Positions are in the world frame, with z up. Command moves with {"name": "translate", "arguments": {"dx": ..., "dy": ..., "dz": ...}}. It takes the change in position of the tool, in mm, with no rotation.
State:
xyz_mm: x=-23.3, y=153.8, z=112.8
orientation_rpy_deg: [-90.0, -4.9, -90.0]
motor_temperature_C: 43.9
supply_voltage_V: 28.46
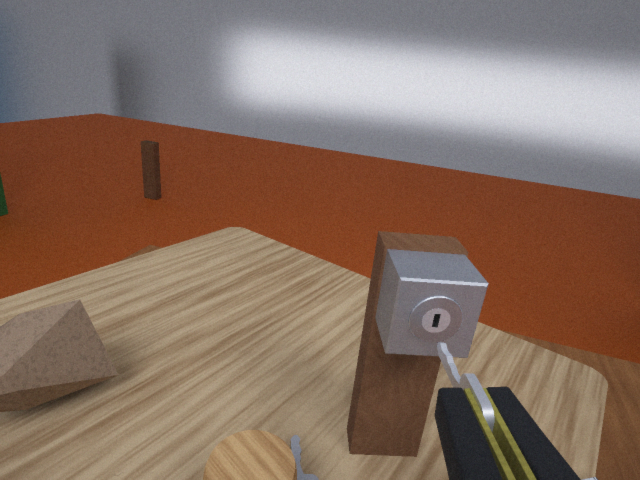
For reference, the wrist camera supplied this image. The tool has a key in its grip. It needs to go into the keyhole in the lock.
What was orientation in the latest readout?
[-90.0, -4.9, -90.0]
